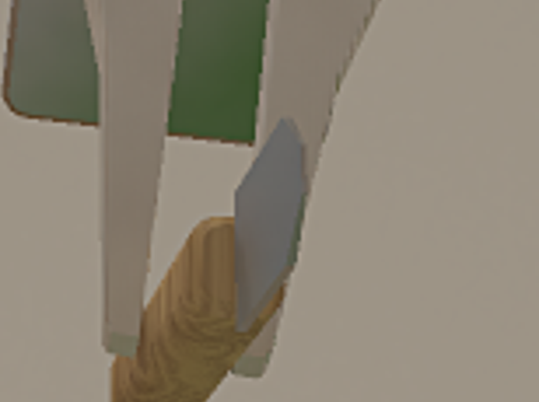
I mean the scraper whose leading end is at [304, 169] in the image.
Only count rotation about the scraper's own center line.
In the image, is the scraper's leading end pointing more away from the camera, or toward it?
toward

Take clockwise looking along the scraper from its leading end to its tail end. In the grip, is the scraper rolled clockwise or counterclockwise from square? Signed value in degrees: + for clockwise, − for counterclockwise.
-9

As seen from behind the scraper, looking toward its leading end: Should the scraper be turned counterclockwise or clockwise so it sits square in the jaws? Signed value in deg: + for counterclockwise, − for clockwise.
+9
